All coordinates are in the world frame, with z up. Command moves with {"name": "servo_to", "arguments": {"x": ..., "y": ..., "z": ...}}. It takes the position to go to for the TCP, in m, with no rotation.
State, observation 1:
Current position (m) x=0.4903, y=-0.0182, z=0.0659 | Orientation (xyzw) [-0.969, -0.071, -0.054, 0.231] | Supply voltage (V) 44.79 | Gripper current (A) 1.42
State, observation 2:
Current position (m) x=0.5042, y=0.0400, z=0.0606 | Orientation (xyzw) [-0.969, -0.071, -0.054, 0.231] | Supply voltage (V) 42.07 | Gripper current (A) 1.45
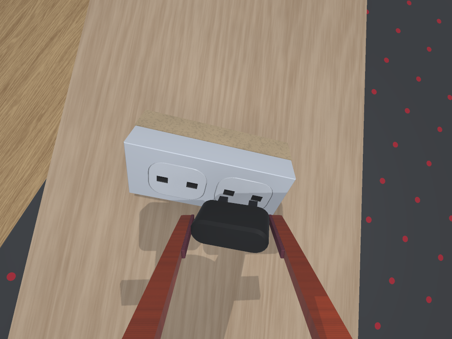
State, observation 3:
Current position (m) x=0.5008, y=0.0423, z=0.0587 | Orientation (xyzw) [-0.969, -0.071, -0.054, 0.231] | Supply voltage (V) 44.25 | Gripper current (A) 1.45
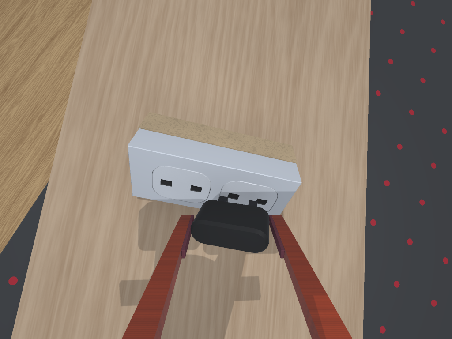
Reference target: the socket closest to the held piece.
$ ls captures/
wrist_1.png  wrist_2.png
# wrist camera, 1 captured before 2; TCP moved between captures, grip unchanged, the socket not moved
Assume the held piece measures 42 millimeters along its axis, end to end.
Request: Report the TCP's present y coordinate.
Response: 0.0423 m
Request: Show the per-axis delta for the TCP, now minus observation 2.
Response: x=-0.0034, y=0.0023, z=-0.0019
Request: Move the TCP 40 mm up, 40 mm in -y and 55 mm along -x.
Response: {"name": "servo_to", "arguments": {"x": 0.4458, "y": 0.0023, "z": 0.0987}}
